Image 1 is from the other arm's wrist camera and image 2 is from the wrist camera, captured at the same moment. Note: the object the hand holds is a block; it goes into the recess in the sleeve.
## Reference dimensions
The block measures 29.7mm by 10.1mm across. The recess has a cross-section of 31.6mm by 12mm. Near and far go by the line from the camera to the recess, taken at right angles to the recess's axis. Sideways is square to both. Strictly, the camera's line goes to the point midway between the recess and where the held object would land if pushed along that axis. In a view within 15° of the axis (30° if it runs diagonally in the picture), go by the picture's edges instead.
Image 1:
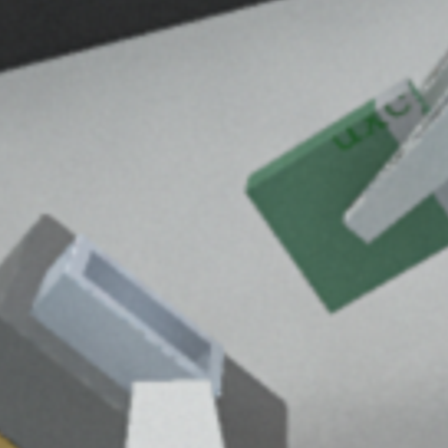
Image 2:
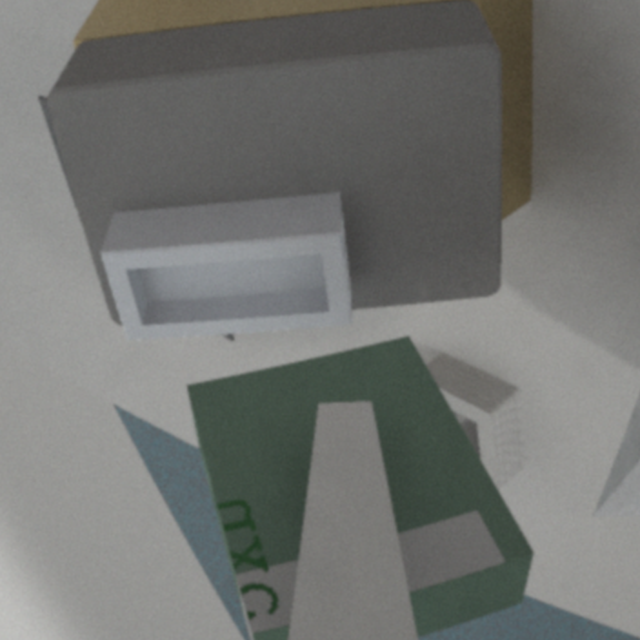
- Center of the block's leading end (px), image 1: [288, 244]
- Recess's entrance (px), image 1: [148, 310]
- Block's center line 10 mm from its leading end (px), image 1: [330, 219]
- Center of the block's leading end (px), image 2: [302, 388]
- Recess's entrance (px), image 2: [228, 291]
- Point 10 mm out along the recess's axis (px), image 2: [223, 332]
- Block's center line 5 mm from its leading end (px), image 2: [312, 413]
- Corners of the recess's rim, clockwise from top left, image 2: [125, 269], [321, 253], [329, 311], [142, 325]
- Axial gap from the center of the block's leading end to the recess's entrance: 27.8 mm
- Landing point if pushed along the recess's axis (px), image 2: [304, 262]
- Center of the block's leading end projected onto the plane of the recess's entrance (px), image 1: [200, 339]
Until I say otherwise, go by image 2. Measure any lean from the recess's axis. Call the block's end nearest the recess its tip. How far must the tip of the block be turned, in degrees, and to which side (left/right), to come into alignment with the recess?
16 degrees, right
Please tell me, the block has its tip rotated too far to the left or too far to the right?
Too far to the left.
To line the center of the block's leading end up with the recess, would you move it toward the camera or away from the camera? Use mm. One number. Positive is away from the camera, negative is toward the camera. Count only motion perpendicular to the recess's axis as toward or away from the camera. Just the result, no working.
7.1
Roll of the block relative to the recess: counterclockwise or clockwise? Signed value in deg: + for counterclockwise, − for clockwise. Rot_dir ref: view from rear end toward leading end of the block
-4
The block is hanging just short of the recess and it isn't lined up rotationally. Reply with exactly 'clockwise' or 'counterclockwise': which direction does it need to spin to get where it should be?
counterclockwise
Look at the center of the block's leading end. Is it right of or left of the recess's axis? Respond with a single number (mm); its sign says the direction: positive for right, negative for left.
11.7
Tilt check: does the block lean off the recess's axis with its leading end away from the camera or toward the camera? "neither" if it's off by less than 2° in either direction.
Away
